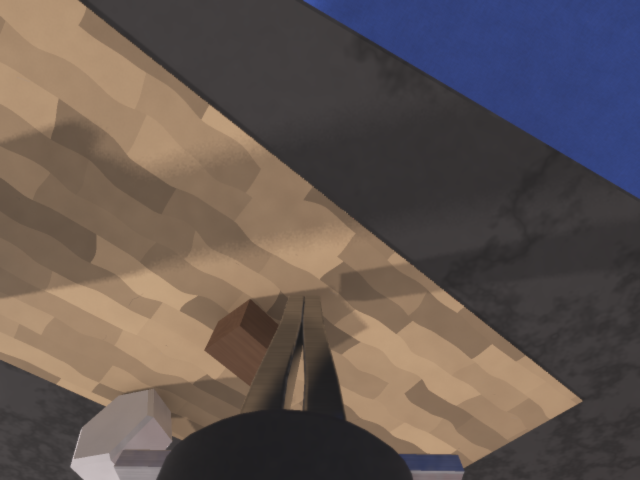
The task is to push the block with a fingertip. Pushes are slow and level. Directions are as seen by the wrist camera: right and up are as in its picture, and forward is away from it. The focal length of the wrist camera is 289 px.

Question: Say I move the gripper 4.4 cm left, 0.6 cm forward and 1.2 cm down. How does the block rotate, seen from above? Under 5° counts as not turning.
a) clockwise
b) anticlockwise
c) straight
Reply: b
